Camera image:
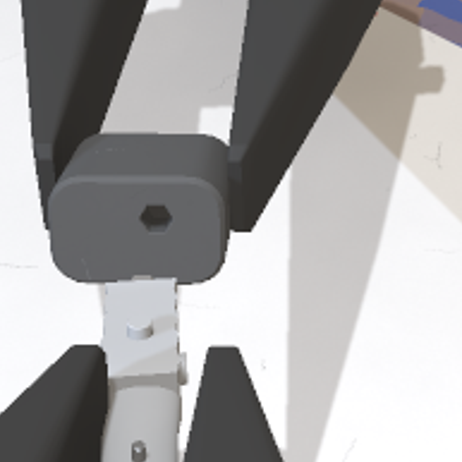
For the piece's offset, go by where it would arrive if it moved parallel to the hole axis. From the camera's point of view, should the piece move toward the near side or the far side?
Toward the far side.

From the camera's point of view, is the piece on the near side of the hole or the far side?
The near side.

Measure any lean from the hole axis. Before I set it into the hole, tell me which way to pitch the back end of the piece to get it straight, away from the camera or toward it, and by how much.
Away from the camera by 3.2°

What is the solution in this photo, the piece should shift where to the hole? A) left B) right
A

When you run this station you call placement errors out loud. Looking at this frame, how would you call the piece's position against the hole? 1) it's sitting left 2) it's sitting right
2

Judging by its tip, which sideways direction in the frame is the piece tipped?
Left

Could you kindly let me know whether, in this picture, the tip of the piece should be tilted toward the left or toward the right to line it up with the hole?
The tip should be tilted toward the right.

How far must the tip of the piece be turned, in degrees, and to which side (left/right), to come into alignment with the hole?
8.4 degrees, right
